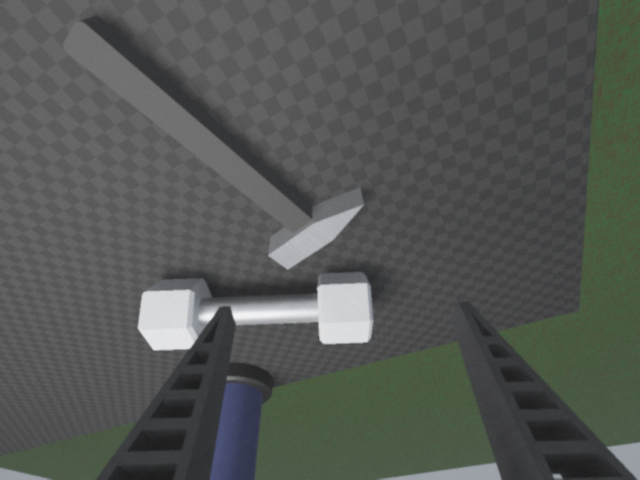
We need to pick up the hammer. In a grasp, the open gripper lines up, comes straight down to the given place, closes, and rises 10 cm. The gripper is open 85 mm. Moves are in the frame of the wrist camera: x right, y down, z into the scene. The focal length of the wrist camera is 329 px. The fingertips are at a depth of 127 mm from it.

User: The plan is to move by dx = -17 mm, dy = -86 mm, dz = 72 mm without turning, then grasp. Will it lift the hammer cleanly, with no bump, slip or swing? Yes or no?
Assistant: No

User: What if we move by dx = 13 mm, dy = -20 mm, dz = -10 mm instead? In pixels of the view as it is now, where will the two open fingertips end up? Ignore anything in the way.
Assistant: (261, 264) and (500, 259)

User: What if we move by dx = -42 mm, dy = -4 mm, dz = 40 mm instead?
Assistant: (170, 289) and (338, 285)

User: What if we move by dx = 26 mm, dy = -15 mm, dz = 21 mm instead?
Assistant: (302, 271) and (490, 268)

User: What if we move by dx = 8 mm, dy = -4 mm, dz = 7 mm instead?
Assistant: (257, 300) and (467, 296)

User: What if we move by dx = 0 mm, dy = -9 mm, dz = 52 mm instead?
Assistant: (258, 277) and (415, 273)

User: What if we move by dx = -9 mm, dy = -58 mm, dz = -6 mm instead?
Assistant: (204, 159) and (435, 155)

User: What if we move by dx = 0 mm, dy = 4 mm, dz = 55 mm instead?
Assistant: (259, 299) and (413, 296)

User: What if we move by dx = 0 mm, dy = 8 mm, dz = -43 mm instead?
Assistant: (187, 385) and (523, 377)
